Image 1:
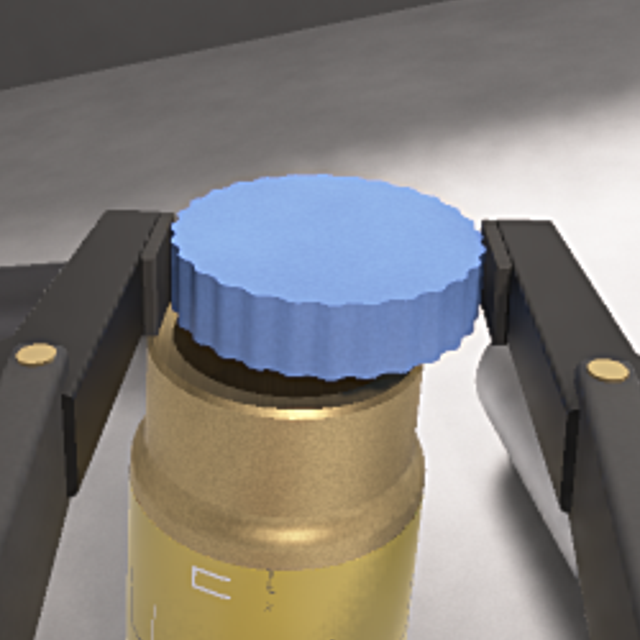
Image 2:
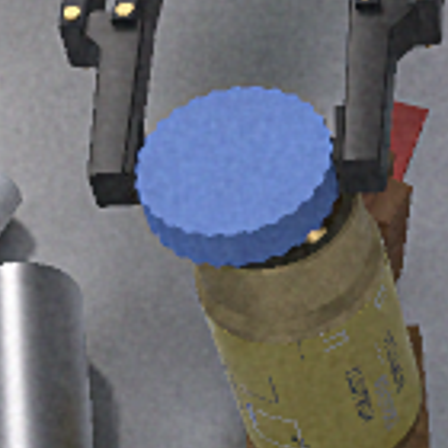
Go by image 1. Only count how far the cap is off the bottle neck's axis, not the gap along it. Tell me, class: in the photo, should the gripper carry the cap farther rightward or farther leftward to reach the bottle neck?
It should carry it farther leftward.
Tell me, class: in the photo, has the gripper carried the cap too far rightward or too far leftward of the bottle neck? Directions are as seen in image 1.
It has carried it too far rightward.
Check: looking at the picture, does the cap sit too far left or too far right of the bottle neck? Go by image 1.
Too far right
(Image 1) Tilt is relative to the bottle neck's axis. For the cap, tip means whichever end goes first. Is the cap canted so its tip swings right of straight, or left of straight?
Right
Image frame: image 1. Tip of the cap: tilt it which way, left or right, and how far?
1.7° to the left
